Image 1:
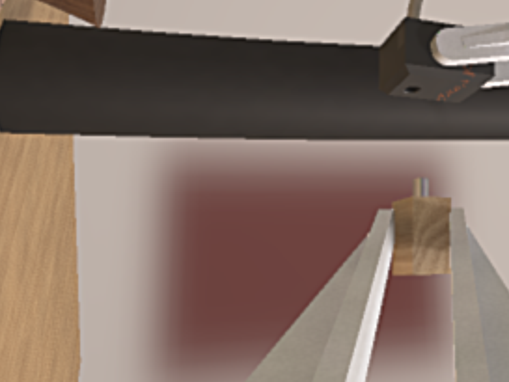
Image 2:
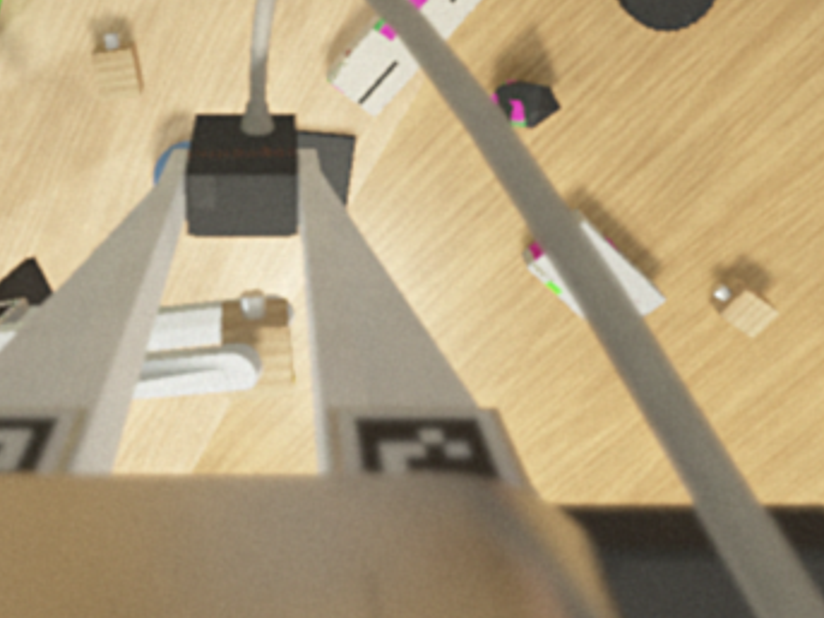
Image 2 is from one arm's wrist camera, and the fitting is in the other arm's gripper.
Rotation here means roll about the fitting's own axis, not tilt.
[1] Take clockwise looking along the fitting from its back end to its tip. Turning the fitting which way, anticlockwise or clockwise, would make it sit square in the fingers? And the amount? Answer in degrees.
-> anticlockwise, 24°
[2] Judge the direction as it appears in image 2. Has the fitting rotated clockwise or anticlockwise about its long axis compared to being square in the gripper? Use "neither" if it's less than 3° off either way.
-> anticlockwise
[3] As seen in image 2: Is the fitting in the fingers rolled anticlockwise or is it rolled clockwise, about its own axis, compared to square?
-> anticlockwise
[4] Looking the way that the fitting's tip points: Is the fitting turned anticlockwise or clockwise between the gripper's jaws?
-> clockwise
